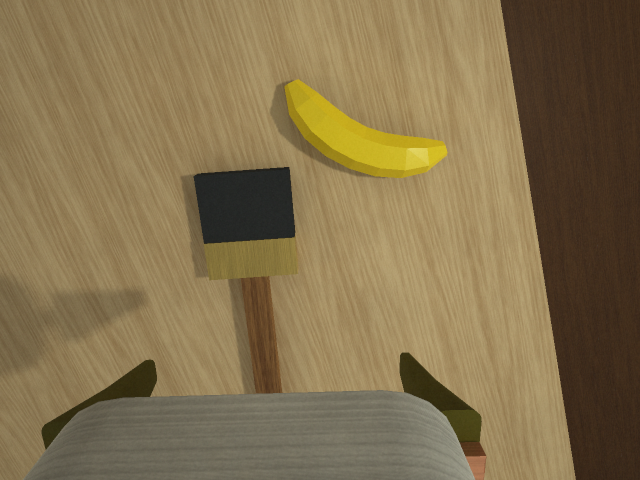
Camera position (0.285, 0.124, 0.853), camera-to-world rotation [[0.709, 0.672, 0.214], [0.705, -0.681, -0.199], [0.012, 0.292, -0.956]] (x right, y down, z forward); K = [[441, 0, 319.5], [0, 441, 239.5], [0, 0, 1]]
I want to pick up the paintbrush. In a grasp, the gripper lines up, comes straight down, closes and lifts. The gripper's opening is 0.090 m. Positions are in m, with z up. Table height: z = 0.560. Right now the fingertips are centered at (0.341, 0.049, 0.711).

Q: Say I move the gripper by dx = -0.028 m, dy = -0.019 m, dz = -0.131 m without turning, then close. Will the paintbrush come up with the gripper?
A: No.

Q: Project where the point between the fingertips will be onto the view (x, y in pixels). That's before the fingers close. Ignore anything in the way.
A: (242, 243)
